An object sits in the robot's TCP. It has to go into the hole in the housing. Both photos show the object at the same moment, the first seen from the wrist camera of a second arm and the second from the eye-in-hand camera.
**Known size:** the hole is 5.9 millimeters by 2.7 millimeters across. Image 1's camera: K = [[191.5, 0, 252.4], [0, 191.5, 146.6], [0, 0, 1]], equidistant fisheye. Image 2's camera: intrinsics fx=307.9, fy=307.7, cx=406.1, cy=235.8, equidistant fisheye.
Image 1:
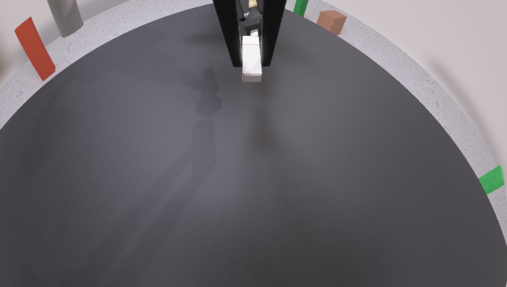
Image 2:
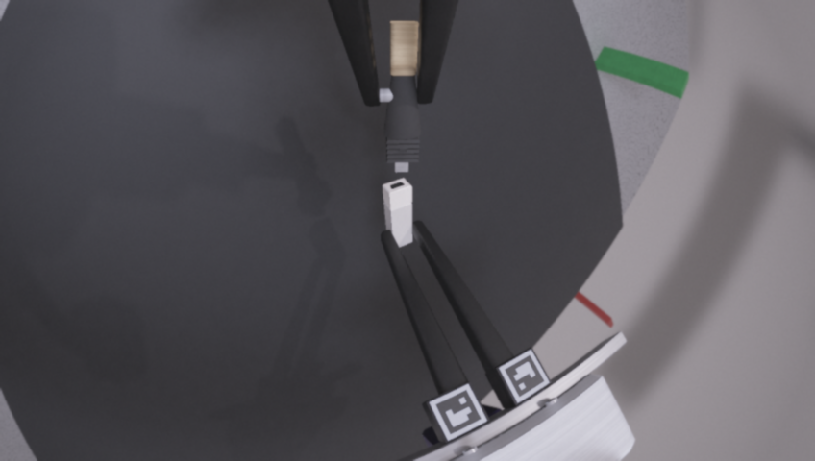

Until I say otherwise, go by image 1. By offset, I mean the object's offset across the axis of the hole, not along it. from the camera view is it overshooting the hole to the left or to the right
to the right

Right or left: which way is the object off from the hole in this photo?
It's off to the right.

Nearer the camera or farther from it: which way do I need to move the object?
Nearer the camera.

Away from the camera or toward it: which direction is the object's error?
Away from the camera.

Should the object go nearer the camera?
Yes

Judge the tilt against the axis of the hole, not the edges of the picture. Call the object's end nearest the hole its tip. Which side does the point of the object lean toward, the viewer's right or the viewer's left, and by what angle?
The viewer's left, 2°

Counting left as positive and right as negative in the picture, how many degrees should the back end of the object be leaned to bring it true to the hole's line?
2°
